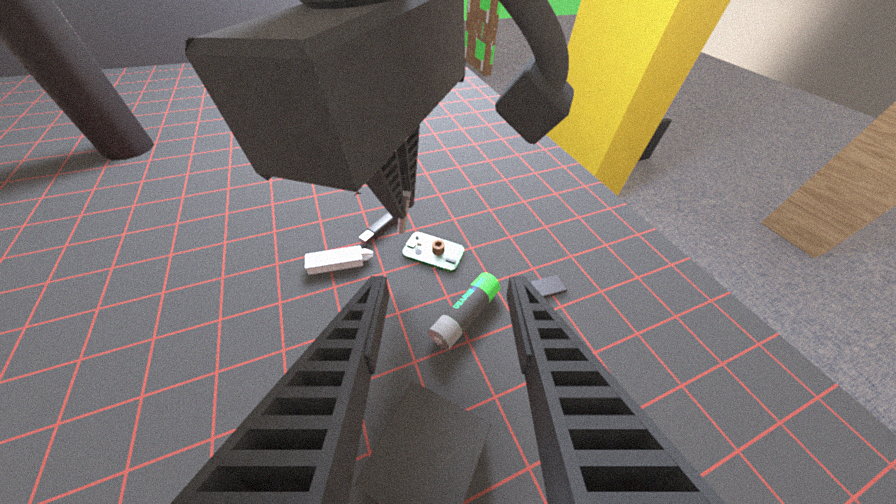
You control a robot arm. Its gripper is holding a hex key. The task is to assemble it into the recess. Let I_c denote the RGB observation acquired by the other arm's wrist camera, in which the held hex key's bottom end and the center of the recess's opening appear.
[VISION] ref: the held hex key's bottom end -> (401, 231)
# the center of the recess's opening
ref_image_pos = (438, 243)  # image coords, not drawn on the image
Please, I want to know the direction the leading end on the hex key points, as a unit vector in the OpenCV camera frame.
[-0.19, 0.60, 0.77]

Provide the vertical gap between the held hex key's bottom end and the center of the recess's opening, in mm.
25.8 mm

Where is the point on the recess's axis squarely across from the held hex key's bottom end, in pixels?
(439, 224)

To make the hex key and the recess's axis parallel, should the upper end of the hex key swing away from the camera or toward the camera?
away

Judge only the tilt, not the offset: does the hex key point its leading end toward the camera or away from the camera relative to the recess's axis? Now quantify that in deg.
away, 4°

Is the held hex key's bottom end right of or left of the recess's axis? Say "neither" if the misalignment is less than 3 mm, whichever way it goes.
left

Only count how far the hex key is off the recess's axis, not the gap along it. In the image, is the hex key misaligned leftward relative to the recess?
Yes

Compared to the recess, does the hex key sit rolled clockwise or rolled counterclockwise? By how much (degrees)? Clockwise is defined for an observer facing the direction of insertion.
Hard to tell from this view: probably between 19° clockwise and 23° counterclockwise. A closer look or another angle would help.

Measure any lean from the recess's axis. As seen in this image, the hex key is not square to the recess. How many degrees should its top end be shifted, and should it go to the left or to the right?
8 degrees, to the left

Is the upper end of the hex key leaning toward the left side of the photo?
No

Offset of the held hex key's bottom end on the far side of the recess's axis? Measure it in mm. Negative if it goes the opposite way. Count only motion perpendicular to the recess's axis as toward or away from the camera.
-7.7

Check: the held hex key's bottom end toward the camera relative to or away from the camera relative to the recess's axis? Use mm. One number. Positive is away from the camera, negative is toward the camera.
-7.7

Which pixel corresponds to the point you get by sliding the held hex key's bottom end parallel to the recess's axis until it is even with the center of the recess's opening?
(403, 251)
